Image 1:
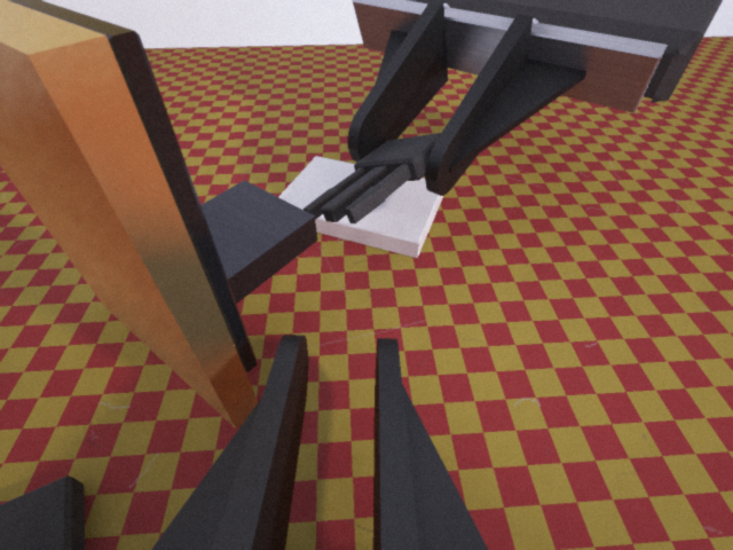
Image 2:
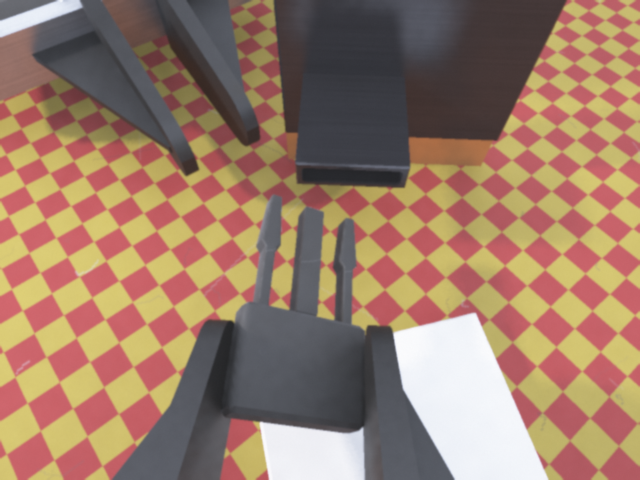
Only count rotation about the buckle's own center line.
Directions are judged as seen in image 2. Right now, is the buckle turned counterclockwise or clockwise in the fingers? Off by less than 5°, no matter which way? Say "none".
Clockwise
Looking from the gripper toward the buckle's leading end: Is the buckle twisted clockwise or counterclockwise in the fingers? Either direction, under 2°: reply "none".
Clockwise
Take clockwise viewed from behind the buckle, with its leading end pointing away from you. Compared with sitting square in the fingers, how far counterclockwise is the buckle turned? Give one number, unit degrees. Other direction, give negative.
-25
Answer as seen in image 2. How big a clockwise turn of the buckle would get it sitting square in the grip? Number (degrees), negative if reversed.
-25
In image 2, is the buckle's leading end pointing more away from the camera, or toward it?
Away
